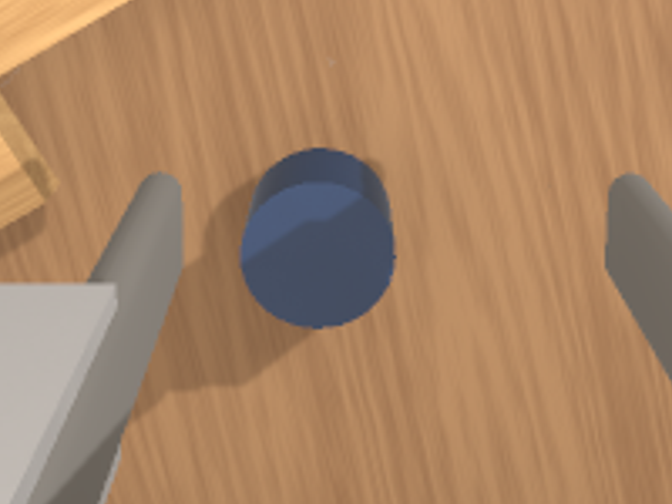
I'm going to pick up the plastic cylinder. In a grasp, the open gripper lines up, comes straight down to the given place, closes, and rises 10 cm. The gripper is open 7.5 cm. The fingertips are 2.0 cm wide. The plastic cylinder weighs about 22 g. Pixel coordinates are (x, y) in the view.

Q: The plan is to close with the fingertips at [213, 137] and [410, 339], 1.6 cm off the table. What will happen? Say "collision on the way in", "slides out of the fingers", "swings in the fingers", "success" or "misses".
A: success
